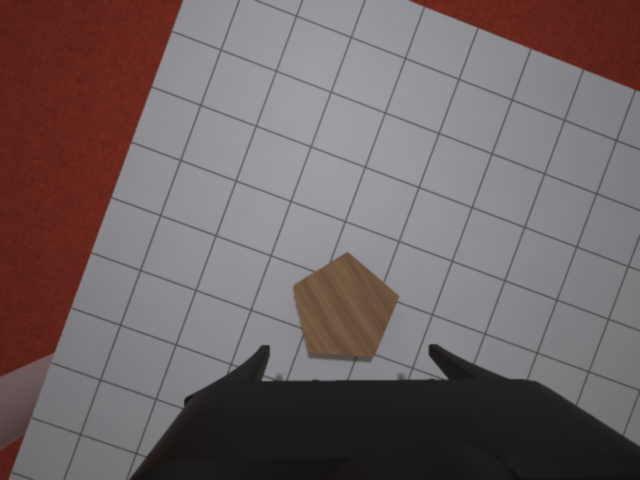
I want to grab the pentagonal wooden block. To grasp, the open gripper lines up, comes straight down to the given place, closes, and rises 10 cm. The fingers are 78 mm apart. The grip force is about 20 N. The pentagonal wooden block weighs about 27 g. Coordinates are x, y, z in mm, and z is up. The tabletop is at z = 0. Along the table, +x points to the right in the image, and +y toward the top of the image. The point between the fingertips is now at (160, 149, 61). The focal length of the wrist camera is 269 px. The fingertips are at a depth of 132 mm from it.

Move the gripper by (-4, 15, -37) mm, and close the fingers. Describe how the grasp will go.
The fingers miss it, and close on air.

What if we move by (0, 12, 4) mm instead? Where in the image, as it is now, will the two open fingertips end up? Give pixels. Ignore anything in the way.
(268, 328) and (432, 328)

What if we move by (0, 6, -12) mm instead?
(273, 329) and (418, 328)

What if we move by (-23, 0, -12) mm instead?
(231, 341) and (377, 340)

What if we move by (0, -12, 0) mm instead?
(270, 374) and (428, 373)

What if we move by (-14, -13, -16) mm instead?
(249, 362) and (390, 361)

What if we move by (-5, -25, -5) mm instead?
(261, 394) and (414, 393)

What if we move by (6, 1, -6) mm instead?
(283, 343) and (434, 342)
